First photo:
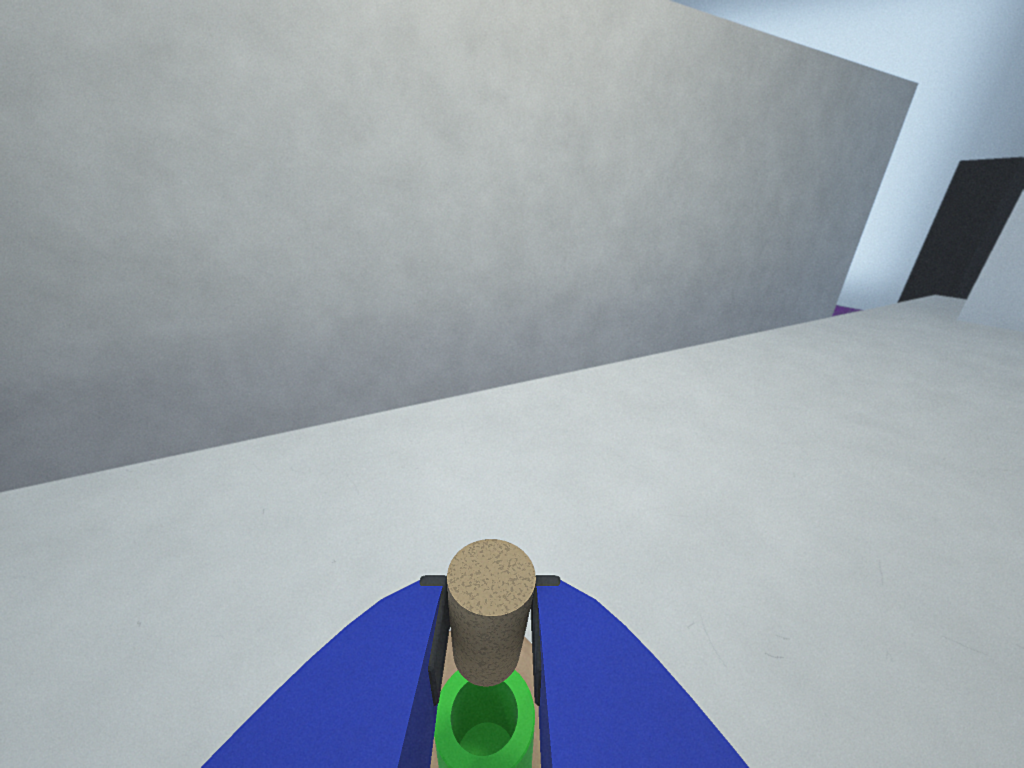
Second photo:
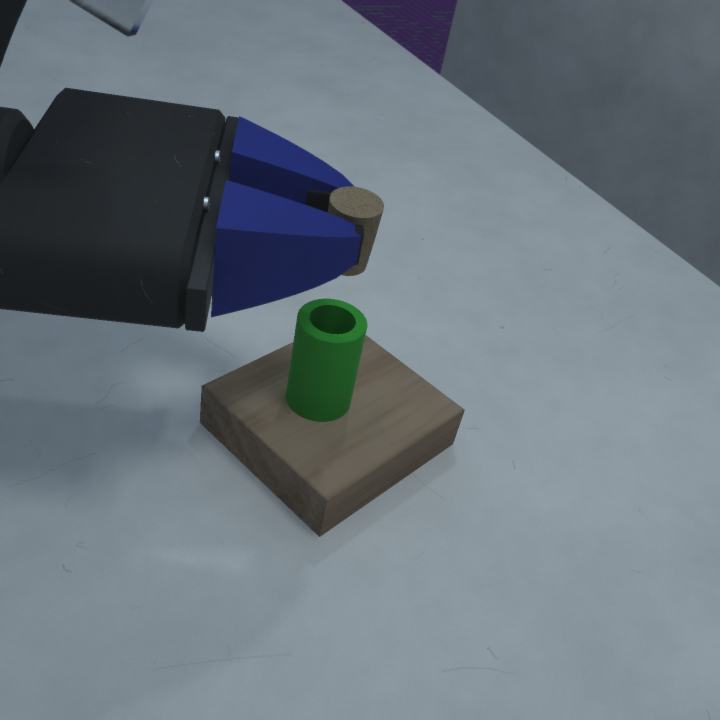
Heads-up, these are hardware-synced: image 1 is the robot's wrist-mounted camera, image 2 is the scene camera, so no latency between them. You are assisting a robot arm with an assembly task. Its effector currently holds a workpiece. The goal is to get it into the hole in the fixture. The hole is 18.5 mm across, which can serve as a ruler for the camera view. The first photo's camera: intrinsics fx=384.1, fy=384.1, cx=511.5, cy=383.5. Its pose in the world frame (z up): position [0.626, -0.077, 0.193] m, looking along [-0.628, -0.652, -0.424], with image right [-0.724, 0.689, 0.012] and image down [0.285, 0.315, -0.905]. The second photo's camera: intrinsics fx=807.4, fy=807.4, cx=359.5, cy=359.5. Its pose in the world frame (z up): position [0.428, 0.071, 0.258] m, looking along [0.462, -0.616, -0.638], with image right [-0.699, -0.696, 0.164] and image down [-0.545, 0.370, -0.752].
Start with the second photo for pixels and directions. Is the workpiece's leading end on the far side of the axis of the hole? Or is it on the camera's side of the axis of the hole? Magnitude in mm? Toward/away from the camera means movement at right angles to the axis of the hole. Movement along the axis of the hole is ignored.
Camera's side, 1 mm
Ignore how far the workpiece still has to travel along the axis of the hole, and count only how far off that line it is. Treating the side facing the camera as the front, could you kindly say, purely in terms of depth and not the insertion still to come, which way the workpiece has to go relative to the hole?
Toward the back
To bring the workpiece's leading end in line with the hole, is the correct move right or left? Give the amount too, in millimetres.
Left, 1 mm
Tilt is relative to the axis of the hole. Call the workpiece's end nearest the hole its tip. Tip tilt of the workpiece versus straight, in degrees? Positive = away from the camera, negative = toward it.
+3°
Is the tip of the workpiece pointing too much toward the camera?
No
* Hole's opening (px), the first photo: (484, 712)
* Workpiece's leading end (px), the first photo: (486, 648)
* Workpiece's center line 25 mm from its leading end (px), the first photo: (491, 577)
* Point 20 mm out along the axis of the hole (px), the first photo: (483, 669)
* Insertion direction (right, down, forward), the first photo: [-0.01, 0.91, 0.42]
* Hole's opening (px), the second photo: (332, 319)
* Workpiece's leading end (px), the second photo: (344, 262)
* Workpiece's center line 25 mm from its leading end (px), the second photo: (356, 205)
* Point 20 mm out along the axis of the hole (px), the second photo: (340, 277)
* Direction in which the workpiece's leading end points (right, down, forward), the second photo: [-0.18, 0.71, 0.68]
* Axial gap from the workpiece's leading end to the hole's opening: 28 mm
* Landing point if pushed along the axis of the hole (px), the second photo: (333, 321)
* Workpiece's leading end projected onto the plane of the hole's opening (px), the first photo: (488, 710)
